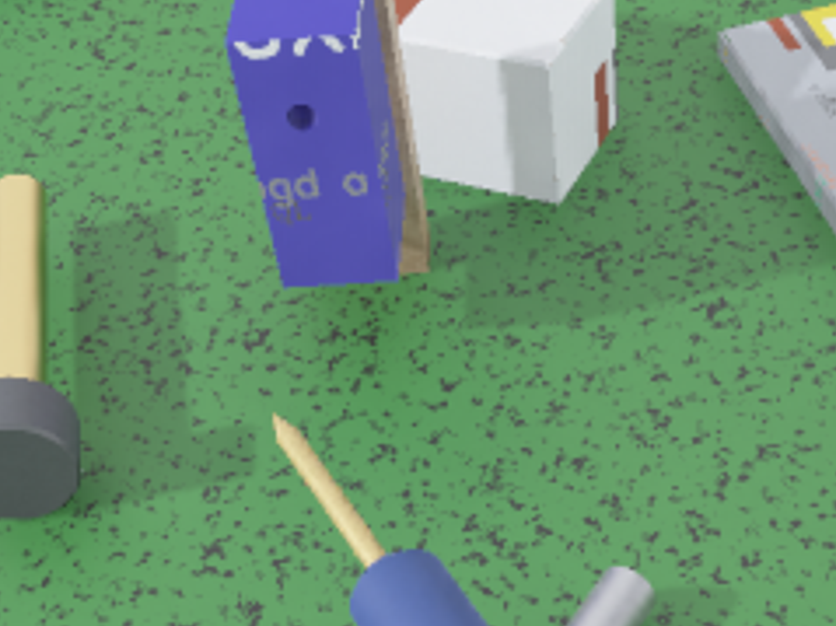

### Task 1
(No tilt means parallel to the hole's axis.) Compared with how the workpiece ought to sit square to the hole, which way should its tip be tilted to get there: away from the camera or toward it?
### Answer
Toward it
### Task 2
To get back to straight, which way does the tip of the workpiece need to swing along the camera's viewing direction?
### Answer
Toward the camera
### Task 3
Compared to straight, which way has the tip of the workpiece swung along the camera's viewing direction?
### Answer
Away from the camera
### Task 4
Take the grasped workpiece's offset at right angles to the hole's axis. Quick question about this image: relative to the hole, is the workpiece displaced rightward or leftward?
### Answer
It's displaced rightward.
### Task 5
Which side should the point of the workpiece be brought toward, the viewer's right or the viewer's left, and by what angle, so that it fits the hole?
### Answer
The viewer's right, 29°
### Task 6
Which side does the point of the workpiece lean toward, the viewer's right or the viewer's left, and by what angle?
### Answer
The viewer's left, 29°
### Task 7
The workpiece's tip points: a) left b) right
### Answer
a
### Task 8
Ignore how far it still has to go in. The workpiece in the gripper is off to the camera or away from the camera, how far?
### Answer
To the camera, 4.0 mm.
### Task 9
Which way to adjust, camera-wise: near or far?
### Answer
Far.
